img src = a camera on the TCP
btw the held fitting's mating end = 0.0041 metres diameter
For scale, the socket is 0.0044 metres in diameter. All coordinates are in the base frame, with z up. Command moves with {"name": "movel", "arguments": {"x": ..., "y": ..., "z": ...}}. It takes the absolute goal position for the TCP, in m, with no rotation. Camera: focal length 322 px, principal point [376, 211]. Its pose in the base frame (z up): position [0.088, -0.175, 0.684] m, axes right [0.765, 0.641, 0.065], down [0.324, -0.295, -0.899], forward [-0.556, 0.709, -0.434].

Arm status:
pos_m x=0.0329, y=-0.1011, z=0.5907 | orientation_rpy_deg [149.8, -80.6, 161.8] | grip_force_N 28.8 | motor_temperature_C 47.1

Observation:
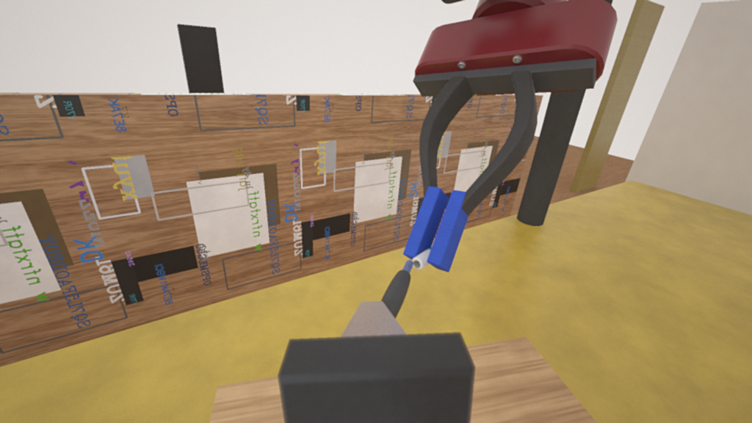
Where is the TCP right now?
x=0.0329, y=-0.1011, z=0.5907
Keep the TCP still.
{"name": "movel", "arguments": {"x": 0.0329, "y": -0.1011, "z": 0.5907}}
